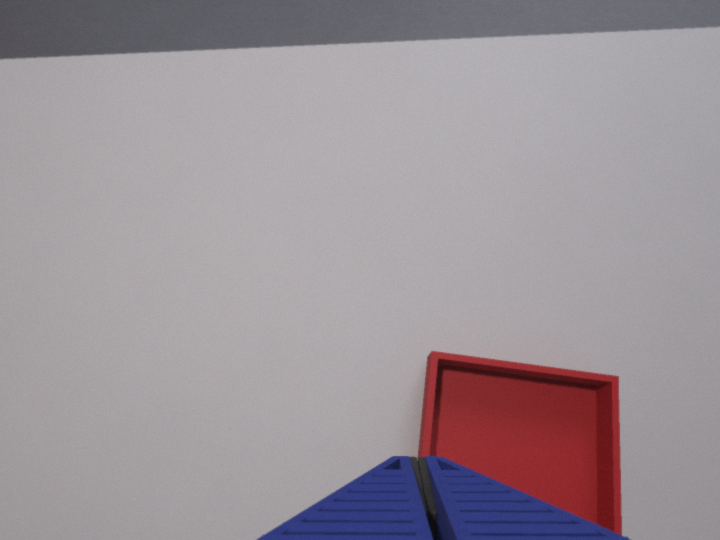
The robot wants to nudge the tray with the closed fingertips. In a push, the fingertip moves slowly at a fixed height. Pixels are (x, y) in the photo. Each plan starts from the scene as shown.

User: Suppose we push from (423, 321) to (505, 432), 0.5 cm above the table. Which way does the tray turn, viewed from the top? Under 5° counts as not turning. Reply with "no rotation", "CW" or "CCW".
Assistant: CCW

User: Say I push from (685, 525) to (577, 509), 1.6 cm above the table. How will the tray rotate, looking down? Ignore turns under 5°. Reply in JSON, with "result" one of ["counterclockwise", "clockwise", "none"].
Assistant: {"result": "clockwise"}

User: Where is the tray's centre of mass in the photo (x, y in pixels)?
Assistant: (513, 442)
